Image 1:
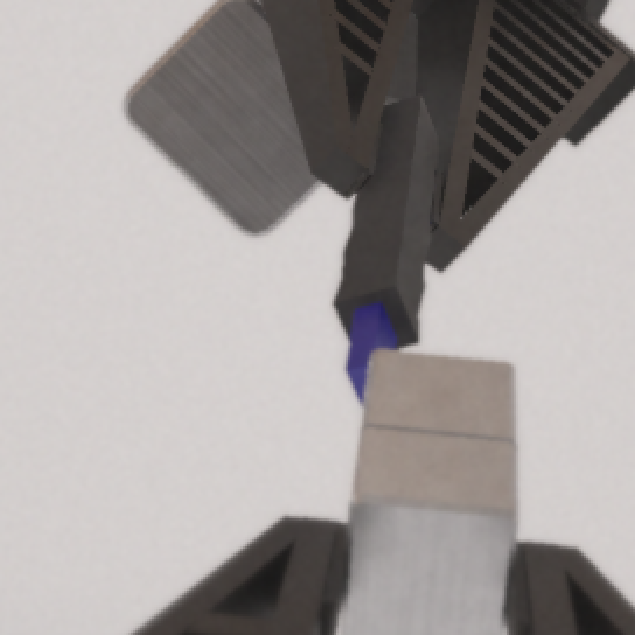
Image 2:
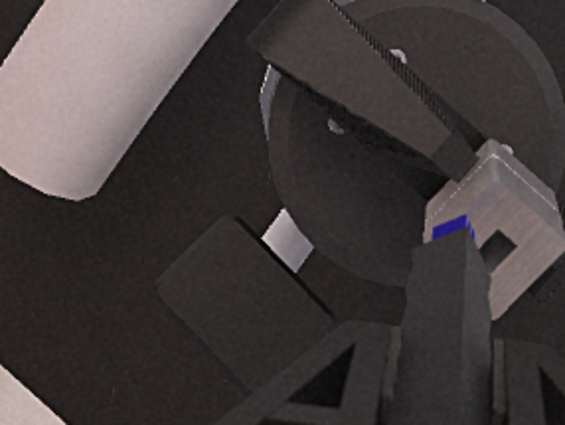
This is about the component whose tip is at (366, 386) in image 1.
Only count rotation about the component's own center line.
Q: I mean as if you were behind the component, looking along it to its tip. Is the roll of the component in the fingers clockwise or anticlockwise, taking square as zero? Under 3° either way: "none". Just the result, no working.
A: anticlockwise

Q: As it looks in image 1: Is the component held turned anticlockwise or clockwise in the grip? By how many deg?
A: clockwise, 30°

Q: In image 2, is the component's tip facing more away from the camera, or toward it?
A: away

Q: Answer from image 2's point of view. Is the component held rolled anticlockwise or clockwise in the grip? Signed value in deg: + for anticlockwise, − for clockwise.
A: 30
